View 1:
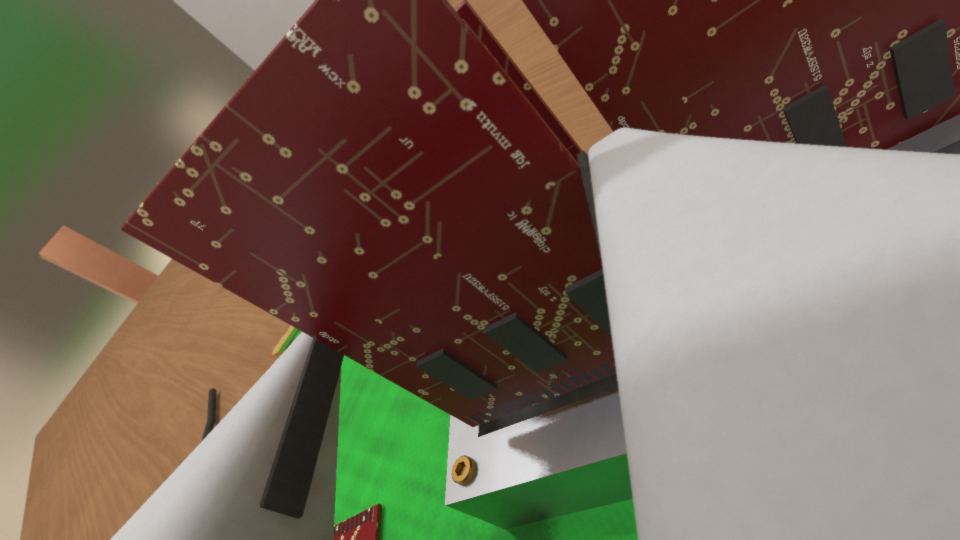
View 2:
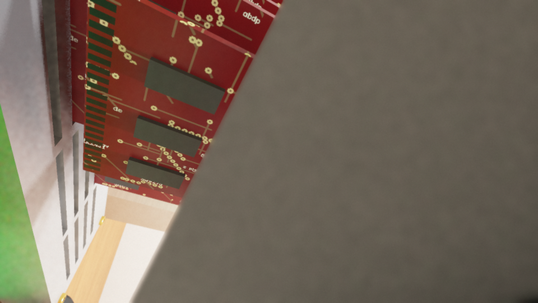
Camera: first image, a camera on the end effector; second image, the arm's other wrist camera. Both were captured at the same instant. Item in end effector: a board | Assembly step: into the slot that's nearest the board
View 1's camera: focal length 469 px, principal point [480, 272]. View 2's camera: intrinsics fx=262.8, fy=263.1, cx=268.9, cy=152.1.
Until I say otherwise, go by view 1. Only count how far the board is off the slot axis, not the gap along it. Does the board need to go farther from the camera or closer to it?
Farther from the camera, by 4.7 mm.

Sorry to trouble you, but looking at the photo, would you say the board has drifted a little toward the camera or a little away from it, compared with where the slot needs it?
toward
